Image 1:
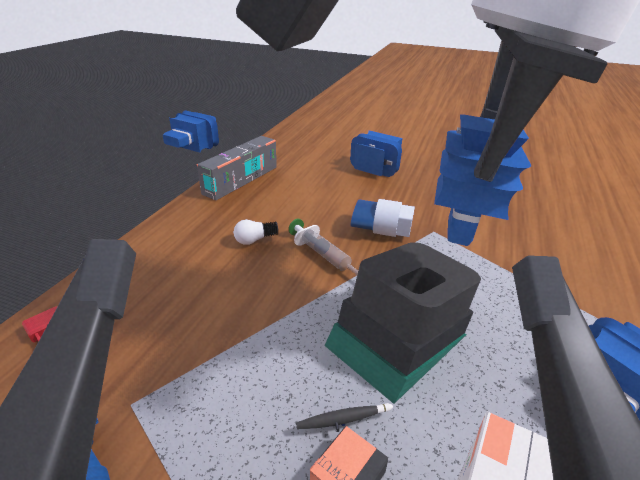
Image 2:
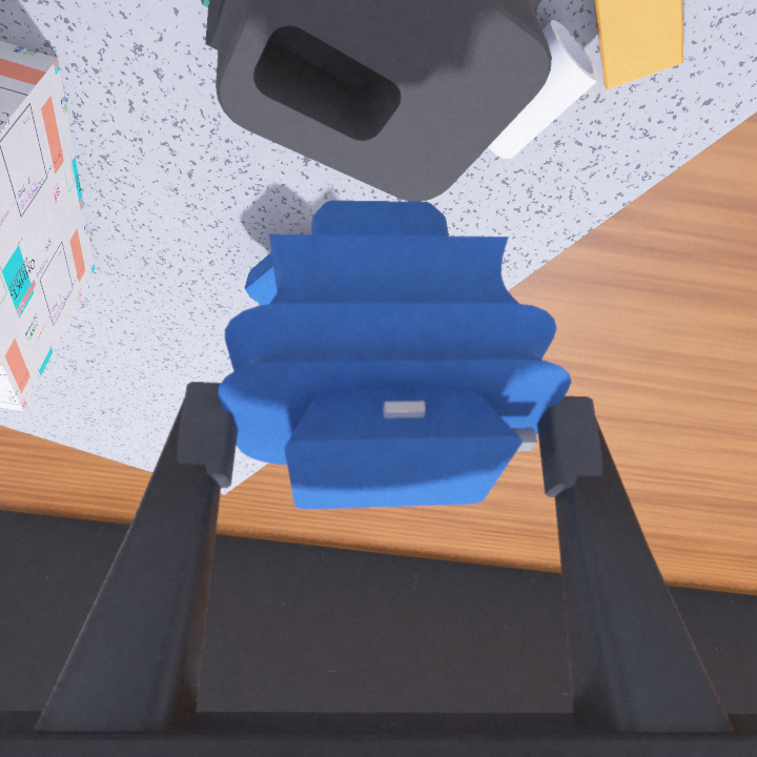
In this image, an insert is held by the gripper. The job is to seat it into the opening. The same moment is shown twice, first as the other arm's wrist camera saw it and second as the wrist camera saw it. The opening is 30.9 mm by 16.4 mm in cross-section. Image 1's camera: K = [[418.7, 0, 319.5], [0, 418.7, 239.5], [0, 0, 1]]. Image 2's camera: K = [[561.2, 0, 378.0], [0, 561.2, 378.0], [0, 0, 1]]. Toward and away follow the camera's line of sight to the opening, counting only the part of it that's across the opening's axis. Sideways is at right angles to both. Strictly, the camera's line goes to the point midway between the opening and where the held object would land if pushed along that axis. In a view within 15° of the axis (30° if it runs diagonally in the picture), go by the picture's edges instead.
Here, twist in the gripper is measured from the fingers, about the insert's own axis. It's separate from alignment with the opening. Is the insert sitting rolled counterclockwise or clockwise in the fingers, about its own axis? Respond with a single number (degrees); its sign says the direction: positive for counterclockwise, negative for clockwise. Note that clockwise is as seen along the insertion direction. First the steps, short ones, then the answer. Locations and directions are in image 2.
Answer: Across its tip, its midline runs from (321, 220) to (432, 222)
Square in the fingers, that would run from (321, 220) to (432, 222)
So it's rolled about 0°
So: 0
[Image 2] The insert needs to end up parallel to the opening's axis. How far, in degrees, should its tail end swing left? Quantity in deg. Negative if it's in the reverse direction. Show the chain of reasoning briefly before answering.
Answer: Tip at (377, 221)
50 mm back along its center line: (394, 437)
If it were straight, that would be at (406, 442)
The difference has a component of 12.1 px left
At about 6.03 px/mm, that's 12.1 / 6.03 = 2.0 mm
Its tail end leans asin(2.0 / 50) = 2° that way, so its tip points right
So: -2
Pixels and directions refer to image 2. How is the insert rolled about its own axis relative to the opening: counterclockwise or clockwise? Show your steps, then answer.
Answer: Across its tip, its midline runs from (321, 220) to (432, 222)
Matched to the opening, that would run from (328, 198) to (421, 241)
So it's rolled about 30° counterclockwise
So: counterclockwise
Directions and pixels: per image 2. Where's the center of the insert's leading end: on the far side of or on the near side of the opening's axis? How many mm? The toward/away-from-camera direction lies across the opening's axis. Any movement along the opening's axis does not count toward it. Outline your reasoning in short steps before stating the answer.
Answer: Image 2: tip at (377, 221), opening at (329, 89)
Image 1: tip at (458, 234), opening at (421, 279)
Let g be the gap along the axis, d the offset away from image 2's camera, and s the offset to the right in image 2
s ≈ 7.0 mm
In image 2 it looks 25.2 mm out along the axis: 0.56 g + 0.83 d - 0.04 s = 25.2
In image 1 it looks 28.7 mm out along the axis: 0.88 g + 0.1 d + 0.46 s = 28.7
Solving: g = 27.6 mm, d = 12.1 mm
So: far side, 12.1 mm
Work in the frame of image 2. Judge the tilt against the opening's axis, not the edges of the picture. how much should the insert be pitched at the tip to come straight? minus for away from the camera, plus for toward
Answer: +3°
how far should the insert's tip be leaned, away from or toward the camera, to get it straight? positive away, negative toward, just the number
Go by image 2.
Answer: -3°
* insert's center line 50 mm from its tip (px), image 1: (487, 140)
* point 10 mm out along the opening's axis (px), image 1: (426, 264)
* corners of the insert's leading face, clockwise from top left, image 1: (448, 223), (468, 227), (469, 246), (447, 241)
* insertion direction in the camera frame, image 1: [-0.17, 0.88, 0.44]
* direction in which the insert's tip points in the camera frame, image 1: [-0.11, 0.87, 0.48]
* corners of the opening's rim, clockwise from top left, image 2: (279, 16), (409, 91), (369, 146), (245, 86)
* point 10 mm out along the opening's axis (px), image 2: (332, 119)
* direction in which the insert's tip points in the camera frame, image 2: [-0.06, -0.85, 0.52]
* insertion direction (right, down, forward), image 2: [-0.10, -0.88, 0.47]
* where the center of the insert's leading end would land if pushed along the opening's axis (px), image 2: (366, 133)
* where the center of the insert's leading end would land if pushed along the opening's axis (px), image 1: (442, 278)
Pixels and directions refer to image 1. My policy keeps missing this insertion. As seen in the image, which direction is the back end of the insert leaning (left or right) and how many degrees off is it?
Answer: Left, 2 degrees
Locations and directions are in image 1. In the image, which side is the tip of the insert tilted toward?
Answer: Right
